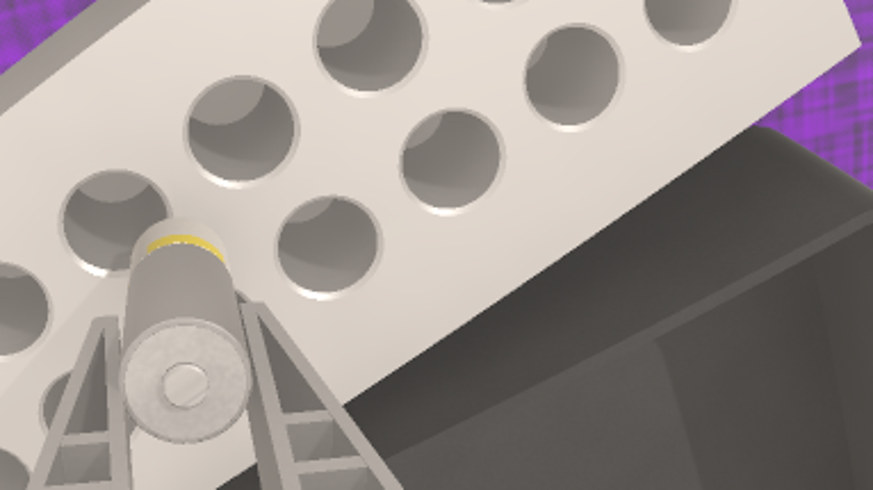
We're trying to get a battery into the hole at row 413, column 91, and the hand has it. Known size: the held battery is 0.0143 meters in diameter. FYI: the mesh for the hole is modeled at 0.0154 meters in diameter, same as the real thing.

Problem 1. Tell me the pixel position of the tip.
(179, 264)
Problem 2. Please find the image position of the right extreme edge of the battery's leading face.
(227, 261)
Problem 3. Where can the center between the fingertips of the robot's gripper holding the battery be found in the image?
(181, 350)
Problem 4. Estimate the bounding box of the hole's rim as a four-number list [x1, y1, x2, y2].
[43, 371, 140, 454]
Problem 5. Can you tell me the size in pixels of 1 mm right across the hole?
6.3
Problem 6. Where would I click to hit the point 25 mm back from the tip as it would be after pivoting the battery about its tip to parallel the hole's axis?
(193, 341)
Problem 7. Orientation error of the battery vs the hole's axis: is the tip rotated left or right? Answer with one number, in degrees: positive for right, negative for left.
+3
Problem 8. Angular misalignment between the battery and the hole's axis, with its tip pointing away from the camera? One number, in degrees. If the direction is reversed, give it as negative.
+9
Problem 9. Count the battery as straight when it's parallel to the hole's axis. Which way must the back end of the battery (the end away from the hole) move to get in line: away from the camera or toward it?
Away from the camera
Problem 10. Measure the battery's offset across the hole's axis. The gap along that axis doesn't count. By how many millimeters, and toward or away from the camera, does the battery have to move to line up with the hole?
24.8 mm away from the camera.
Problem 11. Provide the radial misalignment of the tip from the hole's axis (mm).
29.1
